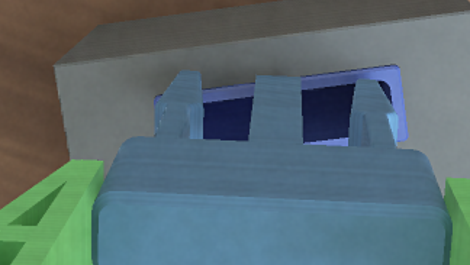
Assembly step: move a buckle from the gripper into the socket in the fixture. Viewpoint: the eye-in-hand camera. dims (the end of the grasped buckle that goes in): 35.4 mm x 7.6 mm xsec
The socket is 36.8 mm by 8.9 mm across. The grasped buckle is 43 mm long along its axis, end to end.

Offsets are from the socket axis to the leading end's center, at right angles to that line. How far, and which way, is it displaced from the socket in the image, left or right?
0.9 mm left

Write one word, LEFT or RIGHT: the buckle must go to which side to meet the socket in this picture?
RIGHT

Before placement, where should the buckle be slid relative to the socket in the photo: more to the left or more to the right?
It should be slid more to the right.

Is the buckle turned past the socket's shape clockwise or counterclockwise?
clockwise

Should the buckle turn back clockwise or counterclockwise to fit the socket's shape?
counterclockwise

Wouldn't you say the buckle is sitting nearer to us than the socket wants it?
Yes

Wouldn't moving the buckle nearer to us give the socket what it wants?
No

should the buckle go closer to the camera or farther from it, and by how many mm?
farther from the camera, 4.4 mm

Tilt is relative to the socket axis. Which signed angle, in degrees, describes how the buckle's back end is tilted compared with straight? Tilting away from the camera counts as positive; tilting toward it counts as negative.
+4°
